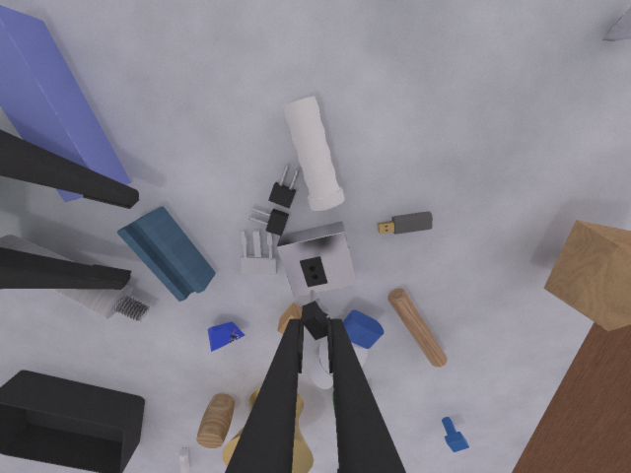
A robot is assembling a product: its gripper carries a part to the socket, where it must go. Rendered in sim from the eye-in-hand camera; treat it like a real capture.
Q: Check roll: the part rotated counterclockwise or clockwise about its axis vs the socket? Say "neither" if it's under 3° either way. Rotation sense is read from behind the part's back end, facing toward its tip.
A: Counterclockwise
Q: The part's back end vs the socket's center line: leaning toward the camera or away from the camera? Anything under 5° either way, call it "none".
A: none
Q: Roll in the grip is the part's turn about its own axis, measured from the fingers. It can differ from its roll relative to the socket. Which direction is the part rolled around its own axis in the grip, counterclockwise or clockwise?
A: Counterclockwise
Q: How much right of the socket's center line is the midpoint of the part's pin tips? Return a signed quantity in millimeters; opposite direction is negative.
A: 1.6
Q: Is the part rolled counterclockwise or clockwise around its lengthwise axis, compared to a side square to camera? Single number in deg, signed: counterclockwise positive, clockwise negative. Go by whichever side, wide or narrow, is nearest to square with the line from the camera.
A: 28
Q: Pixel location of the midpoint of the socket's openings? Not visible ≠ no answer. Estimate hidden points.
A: (313, 273)
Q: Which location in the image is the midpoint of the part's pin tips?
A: (315, 295)
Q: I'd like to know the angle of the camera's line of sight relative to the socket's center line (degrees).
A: 32°
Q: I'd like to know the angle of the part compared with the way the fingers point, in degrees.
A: 3°
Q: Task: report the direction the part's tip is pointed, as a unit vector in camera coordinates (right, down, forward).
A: [0.00, -0.45, 0.89]
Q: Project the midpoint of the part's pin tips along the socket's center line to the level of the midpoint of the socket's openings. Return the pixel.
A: (315, 272)
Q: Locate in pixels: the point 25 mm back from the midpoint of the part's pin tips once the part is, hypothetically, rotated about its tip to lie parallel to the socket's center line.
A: (314, 322)
